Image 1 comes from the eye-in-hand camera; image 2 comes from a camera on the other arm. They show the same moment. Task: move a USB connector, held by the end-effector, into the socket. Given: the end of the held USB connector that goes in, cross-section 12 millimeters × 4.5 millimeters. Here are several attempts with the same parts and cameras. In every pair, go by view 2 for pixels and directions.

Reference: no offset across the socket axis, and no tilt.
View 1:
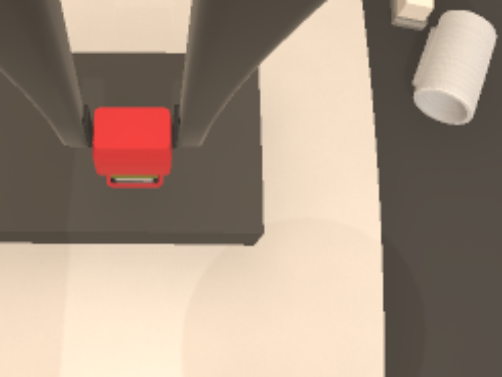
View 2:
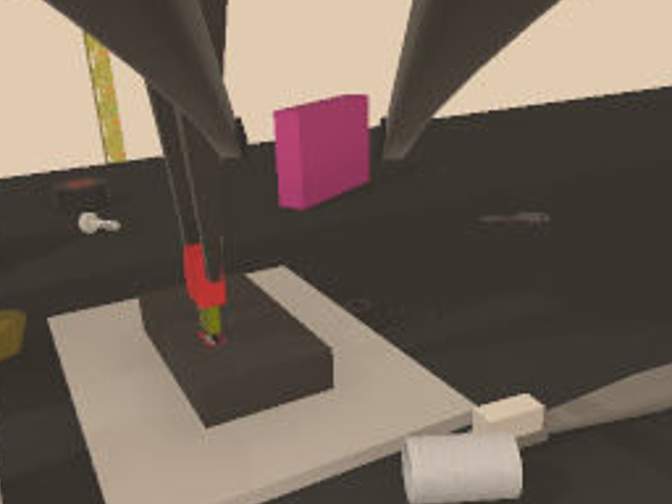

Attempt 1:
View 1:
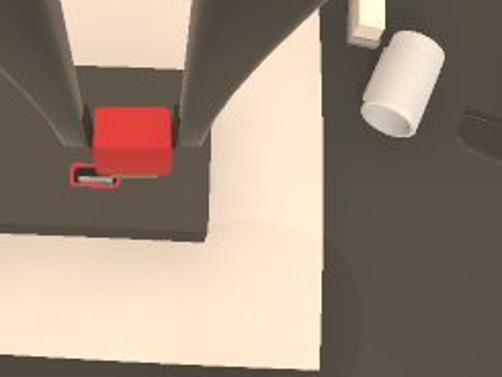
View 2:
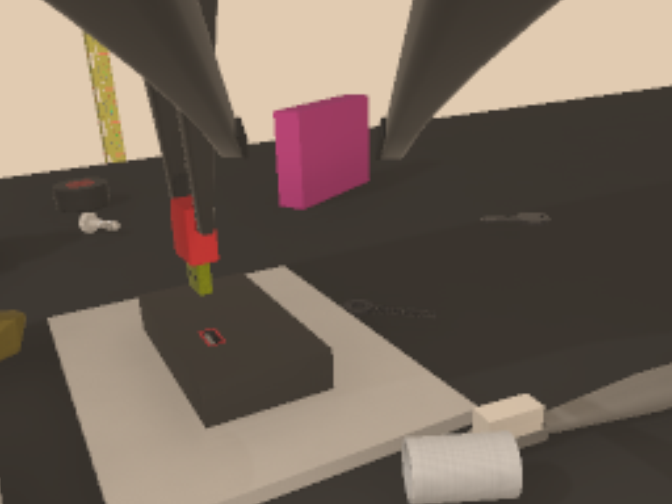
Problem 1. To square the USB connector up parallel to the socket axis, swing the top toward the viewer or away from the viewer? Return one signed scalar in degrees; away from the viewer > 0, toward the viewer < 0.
0
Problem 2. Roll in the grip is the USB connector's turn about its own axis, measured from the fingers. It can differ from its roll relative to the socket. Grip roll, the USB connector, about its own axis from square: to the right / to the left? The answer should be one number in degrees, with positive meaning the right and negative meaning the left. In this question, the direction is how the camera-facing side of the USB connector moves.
0
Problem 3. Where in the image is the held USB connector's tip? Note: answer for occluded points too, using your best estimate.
[200, 289]
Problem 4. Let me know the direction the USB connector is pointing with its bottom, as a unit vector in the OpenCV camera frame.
[0.04, 0.91, 0.41]
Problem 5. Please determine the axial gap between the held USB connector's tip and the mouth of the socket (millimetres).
26 mm

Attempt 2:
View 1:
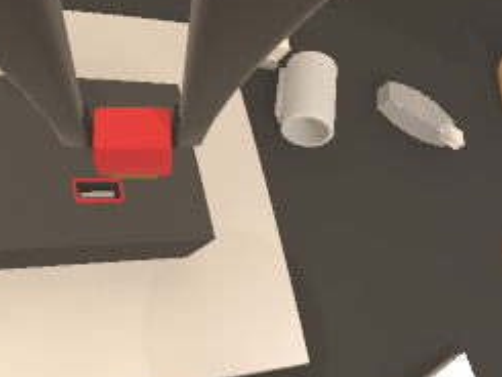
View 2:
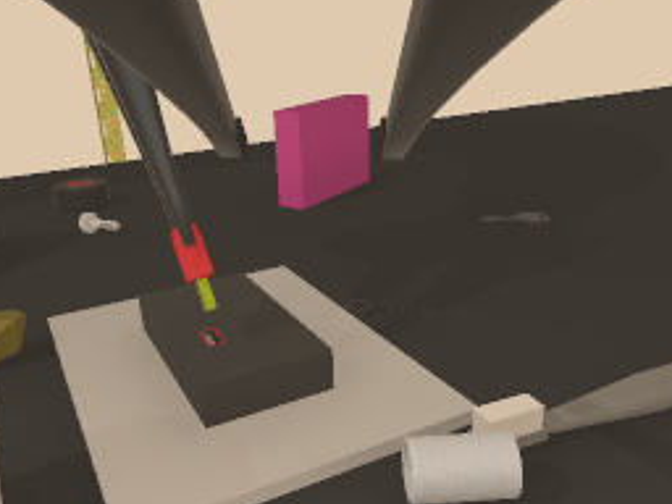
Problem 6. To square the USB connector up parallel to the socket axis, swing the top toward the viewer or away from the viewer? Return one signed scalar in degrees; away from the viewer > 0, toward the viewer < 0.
-25
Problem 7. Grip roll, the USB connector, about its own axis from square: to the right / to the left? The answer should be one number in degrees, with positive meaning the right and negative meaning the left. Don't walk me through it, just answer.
0
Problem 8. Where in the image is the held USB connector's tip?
[211, 310]
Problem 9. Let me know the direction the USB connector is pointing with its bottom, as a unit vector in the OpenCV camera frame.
[0.33, 0.94, 0.02]
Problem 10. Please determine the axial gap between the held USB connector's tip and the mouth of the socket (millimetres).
13 mm
